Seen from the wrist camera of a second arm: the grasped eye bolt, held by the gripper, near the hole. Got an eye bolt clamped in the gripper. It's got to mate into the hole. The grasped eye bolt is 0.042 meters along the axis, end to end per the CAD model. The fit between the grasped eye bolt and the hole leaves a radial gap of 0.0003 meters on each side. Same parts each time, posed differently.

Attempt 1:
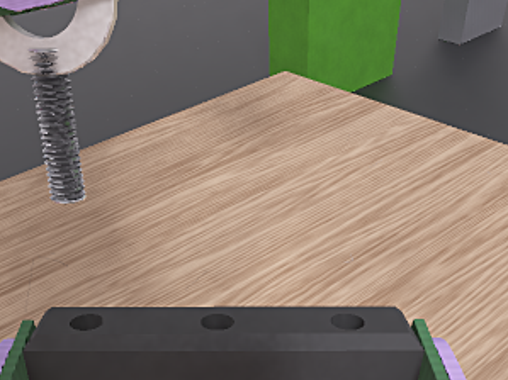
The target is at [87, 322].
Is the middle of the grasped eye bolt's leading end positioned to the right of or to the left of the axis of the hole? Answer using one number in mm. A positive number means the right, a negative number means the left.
0.0
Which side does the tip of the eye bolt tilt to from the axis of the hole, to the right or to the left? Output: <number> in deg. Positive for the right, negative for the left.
0
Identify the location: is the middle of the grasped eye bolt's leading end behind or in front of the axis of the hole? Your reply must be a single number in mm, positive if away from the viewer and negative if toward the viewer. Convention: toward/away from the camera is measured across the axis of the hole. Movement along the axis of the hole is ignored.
0.0
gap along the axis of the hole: 24.1 mm

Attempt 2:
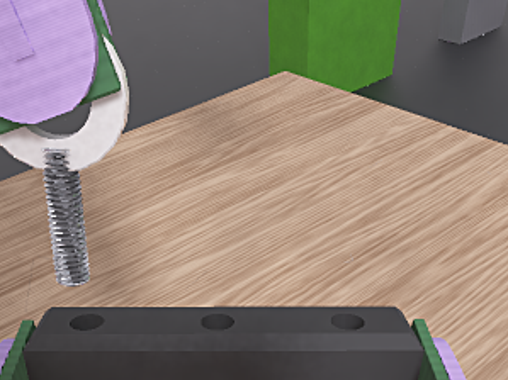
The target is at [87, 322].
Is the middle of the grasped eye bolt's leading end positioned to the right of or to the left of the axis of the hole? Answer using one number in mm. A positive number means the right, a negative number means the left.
-1.3
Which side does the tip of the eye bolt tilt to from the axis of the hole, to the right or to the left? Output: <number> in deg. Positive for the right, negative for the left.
-2
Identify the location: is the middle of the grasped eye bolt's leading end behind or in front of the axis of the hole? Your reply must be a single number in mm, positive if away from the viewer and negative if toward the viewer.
-3.7
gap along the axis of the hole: 10.7 mm

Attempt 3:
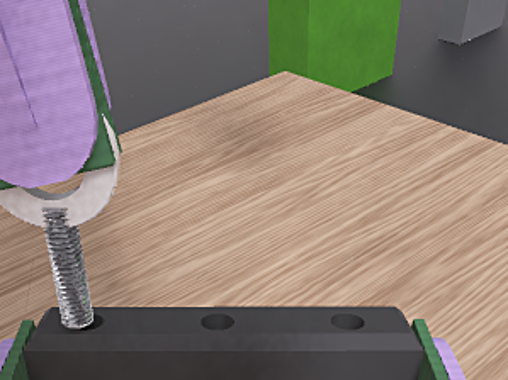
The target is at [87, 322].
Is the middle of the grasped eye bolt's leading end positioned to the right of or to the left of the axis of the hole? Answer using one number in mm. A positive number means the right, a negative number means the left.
-1.6
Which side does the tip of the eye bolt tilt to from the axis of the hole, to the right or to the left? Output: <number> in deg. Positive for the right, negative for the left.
+1
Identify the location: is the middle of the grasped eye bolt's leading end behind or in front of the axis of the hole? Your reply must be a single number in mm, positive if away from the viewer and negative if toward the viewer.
-1.0
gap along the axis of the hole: 1.0 mm

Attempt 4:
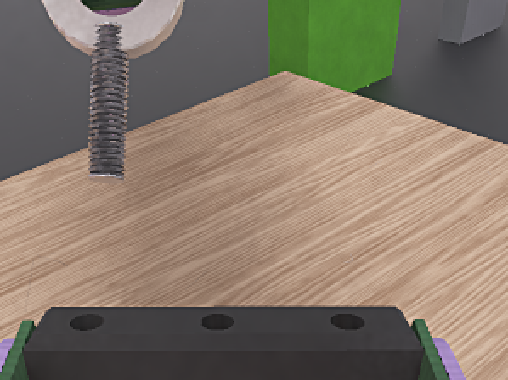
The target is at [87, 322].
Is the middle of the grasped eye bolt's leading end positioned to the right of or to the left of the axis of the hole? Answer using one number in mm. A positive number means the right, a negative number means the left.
+6.5
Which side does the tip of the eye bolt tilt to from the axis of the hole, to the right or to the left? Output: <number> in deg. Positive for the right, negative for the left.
-9
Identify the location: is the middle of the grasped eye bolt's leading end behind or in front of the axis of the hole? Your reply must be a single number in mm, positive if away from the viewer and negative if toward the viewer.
-6.6
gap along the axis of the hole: 28.6 mm

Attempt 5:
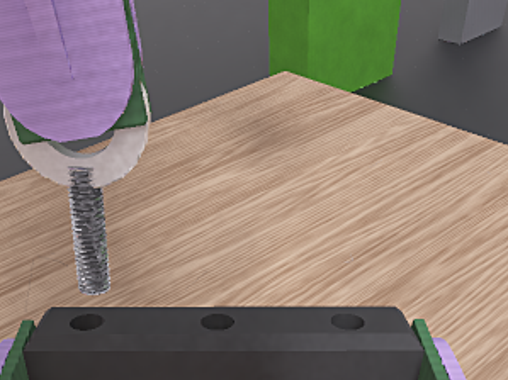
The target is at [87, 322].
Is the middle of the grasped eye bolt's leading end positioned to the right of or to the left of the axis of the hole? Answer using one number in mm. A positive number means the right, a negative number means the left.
+2.3
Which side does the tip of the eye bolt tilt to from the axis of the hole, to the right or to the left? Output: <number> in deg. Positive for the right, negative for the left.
-2
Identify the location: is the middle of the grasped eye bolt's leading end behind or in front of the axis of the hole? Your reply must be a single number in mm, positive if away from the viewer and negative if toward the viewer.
-0.8
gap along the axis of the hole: 7.1 mm

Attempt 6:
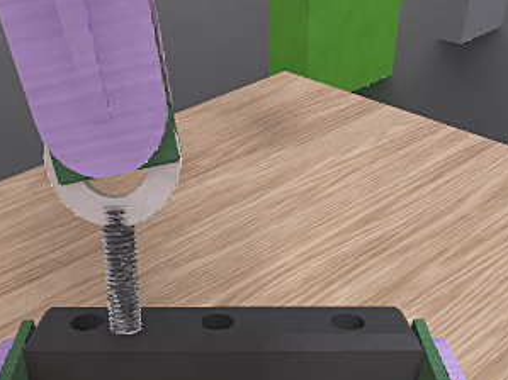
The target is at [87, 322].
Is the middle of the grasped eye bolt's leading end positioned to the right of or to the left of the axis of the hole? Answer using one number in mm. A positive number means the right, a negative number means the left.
+7.0
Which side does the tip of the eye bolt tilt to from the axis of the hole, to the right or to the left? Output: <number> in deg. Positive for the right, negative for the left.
-2
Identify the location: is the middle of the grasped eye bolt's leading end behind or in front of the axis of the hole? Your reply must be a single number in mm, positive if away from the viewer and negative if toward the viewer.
-6.1
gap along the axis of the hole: 0.6 mm

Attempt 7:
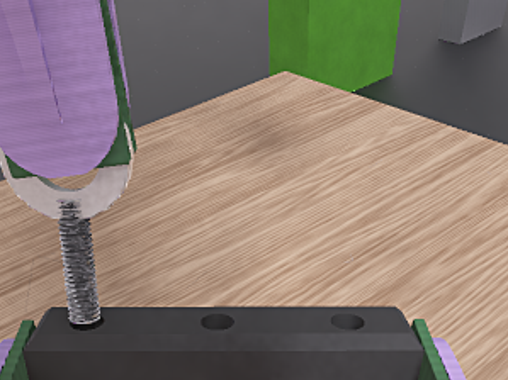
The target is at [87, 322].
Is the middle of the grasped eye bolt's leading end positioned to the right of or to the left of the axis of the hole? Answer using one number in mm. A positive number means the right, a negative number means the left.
-0.3
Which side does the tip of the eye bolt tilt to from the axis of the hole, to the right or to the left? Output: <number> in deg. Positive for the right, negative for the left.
-2
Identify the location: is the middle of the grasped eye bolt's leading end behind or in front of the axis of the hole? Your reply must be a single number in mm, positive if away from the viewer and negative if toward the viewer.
0.0
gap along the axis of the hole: 0.7 mm

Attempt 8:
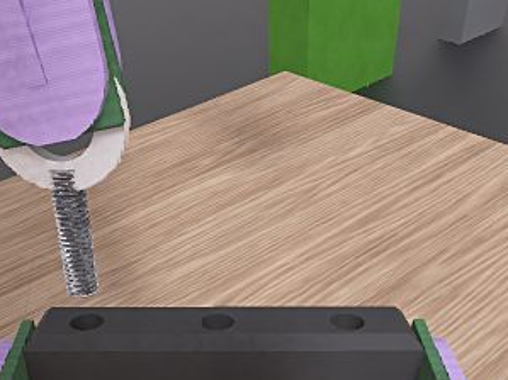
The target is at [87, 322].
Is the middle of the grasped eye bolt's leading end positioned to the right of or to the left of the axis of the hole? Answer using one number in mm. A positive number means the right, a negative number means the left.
+0.1
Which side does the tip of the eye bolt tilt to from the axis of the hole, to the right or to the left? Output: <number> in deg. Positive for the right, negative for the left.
0
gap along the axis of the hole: 6.6 mm
